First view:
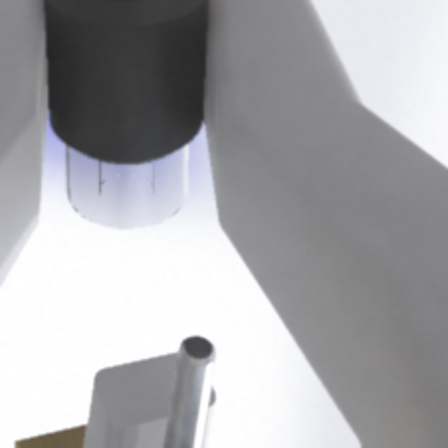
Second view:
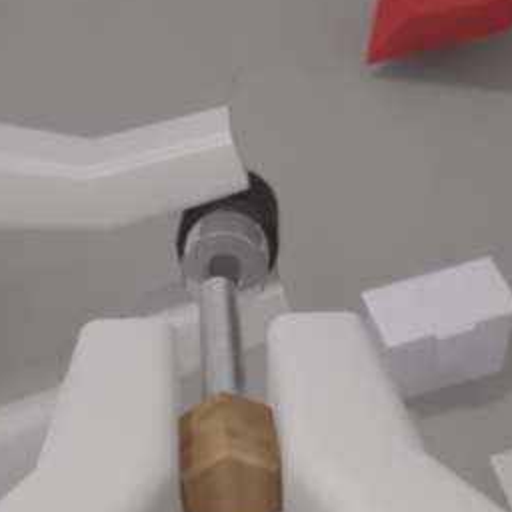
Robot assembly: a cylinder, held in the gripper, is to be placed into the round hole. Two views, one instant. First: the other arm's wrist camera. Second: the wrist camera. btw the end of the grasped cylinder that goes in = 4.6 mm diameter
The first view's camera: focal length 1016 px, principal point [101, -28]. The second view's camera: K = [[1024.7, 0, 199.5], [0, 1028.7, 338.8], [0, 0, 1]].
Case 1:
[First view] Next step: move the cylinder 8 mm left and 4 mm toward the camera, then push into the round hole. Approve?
No. Tilt the cylinder's tail end 4.9 deg right and 3.1 deg toward the camera, pivoting on its tip. Then make that move, and guide it straight in.

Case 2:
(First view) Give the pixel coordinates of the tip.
[198, 347]

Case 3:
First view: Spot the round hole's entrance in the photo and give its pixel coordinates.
[126, 192]

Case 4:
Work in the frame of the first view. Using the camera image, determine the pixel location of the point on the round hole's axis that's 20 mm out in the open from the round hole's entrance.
[127, 334]

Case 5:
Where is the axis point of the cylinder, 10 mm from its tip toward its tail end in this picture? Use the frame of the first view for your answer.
[189, 402]

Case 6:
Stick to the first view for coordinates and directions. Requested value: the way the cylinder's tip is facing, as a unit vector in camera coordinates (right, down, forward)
[0.07, -0.86, -0.50]

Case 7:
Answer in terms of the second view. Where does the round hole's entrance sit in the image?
[224, 273]

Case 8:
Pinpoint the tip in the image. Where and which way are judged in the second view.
[217, 292]

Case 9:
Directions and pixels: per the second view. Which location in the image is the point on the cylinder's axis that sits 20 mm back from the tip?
[224, 389]

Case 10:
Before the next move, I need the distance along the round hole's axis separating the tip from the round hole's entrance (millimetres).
26

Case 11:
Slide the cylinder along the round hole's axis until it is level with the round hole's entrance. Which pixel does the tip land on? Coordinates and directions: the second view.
[227, 213]

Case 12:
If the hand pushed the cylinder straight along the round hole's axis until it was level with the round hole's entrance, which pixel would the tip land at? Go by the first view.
[205, 172]

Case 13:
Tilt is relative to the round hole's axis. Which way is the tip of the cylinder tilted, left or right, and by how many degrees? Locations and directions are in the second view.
Left, 5.1 degrees

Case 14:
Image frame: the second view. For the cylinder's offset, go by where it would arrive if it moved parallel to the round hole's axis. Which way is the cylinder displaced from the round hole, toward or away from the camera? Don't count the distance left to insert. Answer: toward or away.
toward

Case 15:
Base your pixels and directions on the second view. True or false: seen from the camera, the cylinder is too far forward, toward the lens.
True
